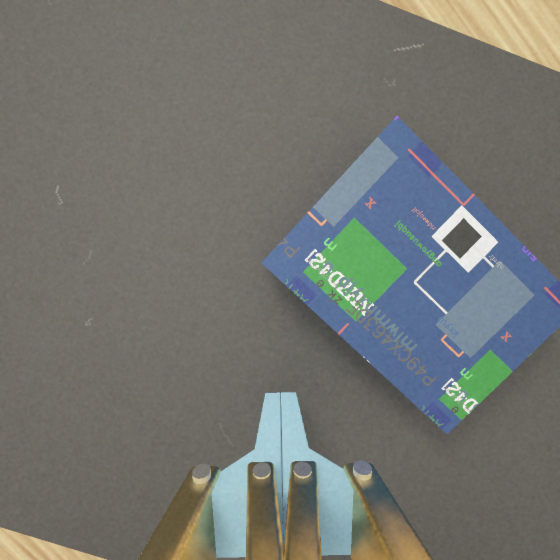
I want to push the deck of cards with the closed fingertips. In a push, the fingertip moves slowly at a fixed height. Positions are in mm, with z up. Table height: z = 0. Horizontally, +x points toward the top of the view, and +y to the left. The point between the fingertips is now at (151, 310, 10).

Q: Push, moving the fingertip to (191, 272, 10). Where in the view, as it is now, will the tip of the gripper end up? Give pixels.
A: (382, 314)

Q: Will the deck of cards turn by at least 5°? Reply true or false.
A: false
